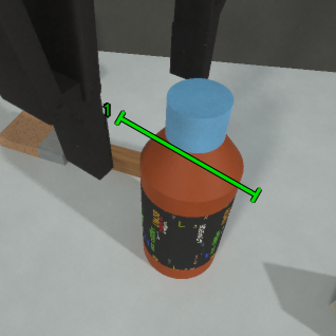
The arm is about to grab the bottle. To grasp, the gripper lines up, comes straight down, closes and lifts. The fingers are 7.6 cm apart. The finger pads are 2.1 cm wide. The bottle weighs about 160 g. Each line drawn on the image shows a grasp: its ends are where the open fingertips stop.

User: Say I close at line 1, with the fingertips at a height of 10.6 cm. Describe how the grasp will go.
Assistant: It's held firmly, and lifts cleanly.
